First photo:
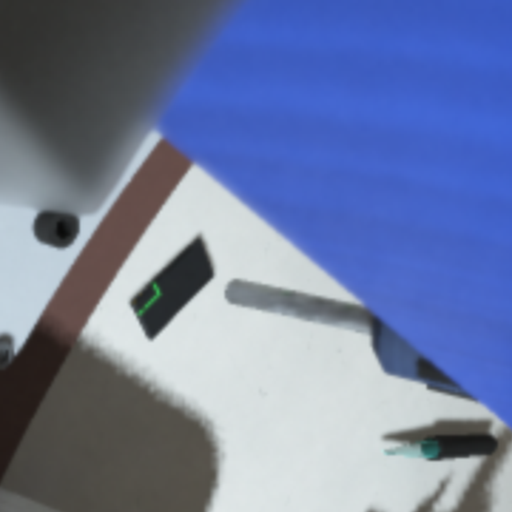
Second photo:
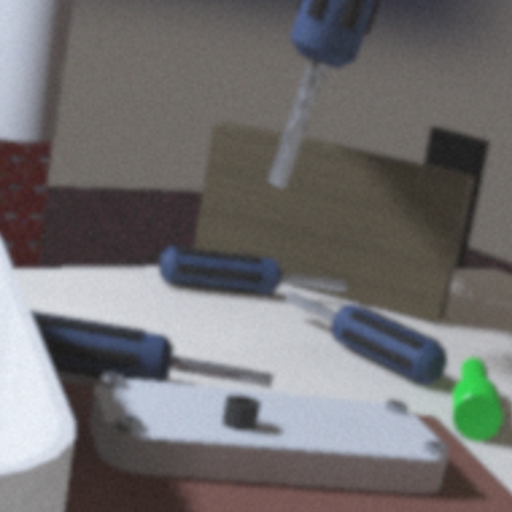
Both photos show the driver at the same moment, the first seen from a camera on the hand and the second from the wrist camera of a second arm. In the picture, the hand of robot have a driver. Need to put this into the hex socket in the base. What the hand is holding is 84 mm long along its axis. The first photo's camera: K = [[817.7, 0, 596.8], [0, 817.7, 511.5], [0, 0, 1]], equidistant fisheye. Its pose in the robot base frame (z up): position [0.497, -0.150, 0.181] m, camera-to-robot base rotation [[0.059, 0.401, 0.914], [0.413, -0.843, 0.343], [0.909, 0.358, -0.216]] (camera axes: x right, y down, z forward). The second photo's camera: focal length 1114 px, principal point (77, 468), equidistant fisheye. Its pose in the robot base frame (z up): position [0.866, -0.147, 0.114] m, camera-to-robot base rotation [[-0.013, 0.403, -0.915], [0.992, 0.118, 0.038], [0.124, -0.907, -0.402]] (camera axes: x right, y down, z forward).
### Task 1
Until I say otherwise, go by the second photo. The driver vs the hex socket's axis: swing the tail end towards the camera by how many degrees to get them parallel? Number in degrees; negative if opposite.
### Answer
-4
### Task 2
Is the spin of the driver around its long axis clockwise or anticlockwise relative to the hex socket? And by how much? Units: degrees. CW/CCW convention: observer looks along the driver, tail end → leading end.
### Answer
Can't tell exactly from this view: probably between 21 deg clockwise and 17 deg anticlockwise. A closer look or another angle would help.
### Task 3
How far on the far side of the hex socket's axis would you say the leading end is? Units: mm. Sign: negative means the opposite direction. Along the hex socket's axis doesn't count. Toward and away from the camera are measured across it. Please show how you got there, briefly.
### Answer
The second photo: leading end at (276, 184), hex socket at (243, 400)
The first photo: leading end at (230, 290), hex socket at (64, 228)
Let g be the gap along the axis, d the offset away from the second photo's camera, and s the offset to the right in the second photo
s ≈ -1.4 mm
In the second photo it looks 53.1 mm out along the axis: 0.95 g + 0.32 d = 53.1
In the first photo it looks 33.4 mm out along the axis: 0.58 g - 0.63 d + 0.51 s = 33.4
Solving: g = 56.6 mm, d = -2.1 mm
Answer: -2.1
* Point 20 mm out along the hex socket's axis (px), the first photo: (114, 243)
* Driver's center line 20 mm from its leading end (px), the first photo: (323, 310)
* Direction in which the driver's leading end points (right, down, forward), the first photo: [-0.96, -0.27, 0.07]
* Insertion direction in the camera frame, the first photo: [-0.91, -0.36, 0.22]
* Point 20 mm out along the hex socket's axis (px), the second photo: (257, 326)
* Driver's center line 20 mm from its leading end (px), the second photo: (303, 107)
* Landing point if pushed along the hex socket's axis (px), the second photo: (237, 401)
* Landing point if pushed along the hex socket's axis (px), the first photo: (62, 238)
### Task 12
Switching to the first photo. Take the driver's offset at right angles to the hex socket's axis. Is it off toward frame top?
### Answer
No
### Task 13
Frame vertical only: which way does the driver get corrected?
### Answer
Toward the top
